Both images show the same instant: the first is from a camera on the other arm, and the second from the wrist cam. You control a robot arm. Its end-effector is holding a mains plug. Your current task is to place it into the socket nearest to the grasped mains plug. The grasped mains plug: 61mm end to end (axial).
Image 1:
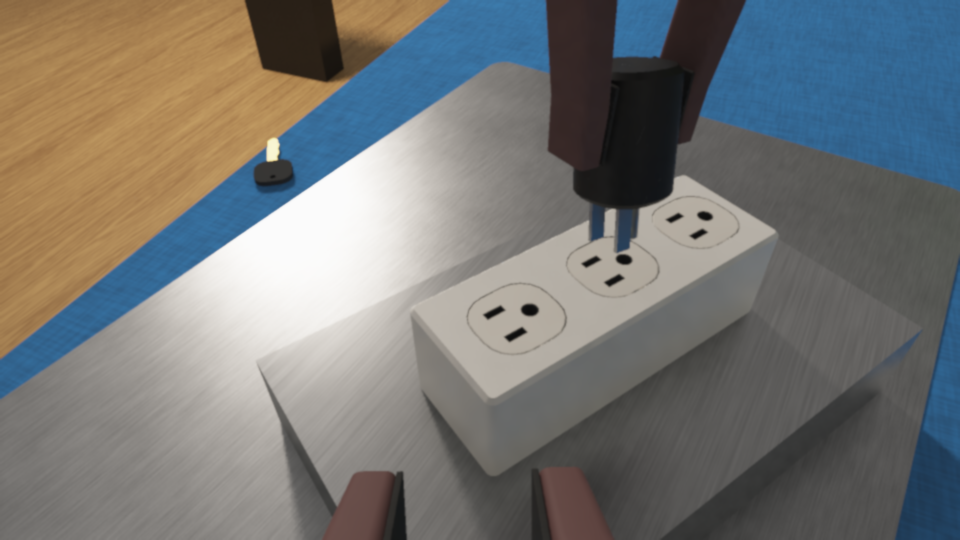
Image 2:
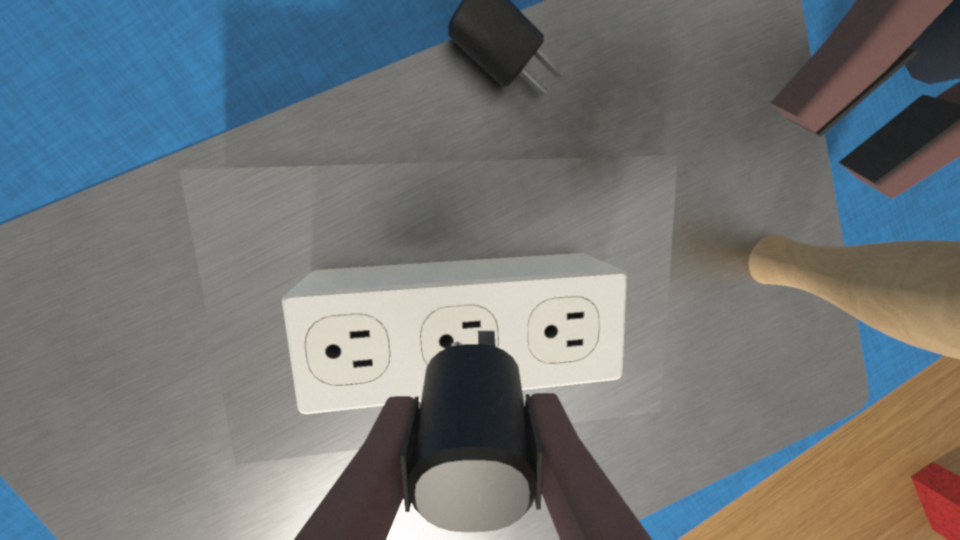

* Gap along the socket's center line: 1.64 cm
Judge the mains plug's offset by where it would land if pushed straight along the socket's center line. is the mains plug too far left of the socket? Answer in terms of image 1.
no
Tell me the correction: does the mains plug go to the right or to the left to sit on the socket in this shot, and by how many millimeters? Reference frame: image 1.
To the left, 0.8 millimeters
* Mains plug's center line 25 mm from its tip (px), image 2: (472, 392)
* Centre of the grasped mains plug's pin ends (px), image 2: (472, 345)
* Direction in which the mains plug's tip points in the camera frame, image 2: [-0.01, -0.45, 0.89]
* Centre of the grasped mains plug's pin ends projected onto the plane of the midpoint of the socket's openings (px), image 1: (613, 274)
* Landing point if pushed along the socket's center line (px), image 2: (467, 330)
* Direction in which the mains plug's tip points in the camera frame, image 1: [0.04, 0.89, 0.45]
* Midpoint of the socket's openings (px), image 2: (460, 339)
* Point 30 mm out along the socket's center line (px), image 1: (623, 202)
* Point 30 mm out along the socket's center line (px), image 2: (469, 372)
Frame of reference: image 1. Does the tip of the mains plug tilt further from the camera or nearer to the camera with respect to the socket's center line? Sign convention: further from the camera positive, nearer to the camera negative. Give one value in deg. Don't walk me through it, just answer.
-16
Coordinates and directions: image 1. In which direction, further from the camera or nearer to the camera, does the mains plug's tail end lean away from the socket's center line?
Further
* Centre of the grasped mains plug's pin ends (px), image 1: (619, 241)
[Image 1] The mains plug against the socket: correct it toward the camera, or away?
away
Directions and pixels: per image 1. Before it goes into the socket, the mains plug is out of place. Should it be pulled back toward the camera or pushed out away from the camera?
Pushed out
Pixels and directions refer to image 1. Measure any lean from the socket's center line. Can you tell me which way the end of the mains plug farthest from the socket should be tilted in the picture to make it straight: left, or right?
Right
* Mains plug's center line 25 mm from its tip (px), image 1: (623, 174)
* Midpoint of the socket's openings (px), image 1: (612, 265)
